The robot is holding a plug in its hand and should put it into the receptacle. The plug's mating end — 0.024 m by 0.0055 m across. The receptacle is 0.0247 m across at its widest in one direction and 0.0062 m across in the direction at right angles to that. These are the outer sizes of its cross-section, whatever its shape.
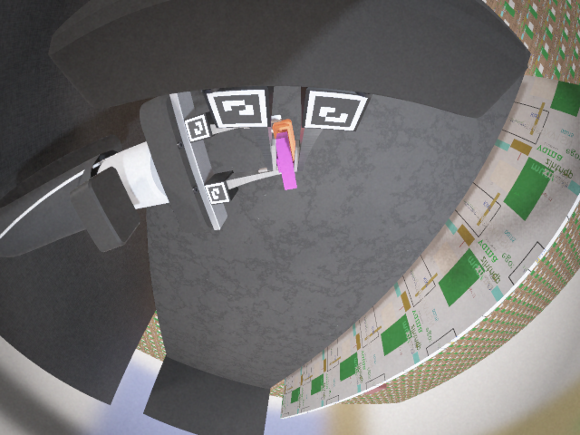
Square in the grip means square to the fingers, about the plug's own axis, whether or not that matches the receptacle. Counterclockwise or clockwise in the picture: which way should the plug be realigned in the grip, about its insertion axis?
clockwise
